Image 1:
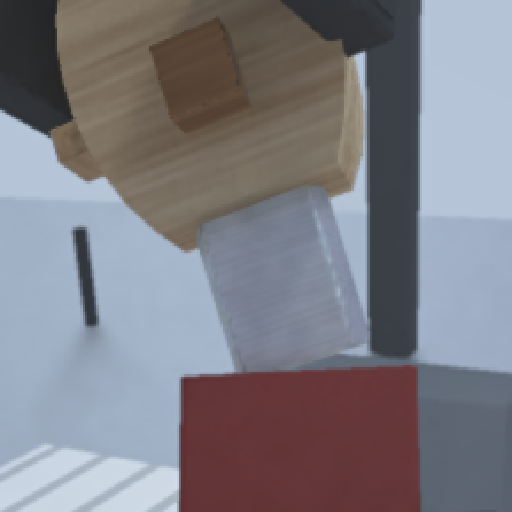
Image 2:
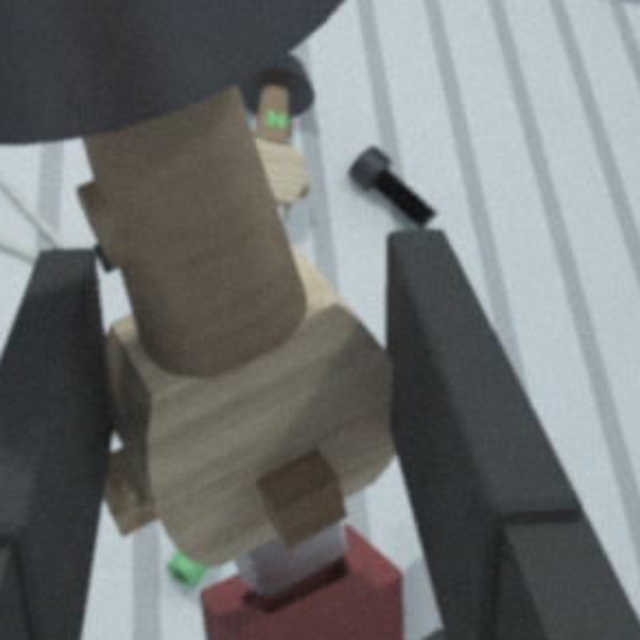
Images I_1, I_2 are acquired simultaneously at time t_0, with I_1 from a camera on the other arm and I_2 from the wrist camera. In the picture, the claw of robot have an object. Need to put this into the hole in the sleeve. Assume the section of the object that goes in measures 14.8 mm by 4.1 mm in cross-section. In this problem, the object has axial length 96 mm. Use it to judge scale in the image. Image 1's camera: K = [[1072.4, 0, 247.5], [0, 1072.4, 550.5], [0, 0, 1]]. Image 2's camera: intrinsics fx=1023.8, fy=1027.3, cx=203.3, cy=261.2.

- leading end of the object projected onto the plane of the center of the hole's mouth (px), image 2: (301, 583)
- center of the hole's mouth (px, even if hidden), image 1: (302, 391)
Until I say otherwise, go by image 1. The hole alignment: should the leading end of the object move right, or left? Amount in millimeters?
0.0 mm
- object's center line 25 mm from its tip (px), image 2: (262, 444)
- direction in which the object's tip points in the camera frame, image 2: [0.23, 0.72, 0.66]
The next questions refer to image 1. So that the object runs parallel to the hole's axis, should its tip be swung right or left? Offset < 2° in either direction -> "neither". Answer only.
left
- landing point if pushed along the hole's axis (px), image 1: (302, 391)
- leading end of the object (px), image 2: (299, 563)
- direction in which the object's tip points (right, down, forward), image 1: [0.29, 0.96, 0.00]
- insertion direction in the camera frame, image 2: [0.10, 0.91, 0.41]
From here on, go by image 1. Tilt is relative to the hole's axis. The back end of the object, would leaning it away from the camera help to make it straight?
Yes
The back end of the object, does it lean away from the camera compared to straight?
No
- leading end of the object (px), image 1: (302, 362)
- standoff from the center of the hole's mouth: 3.1 mm
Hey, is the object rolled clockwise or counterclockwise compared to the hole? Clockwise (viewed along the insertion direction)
clockwise
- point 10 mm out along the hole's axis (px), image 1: (301, 300)
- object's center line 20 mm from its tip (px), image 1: (246, 178)
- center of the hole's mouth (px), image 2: (300, 583)
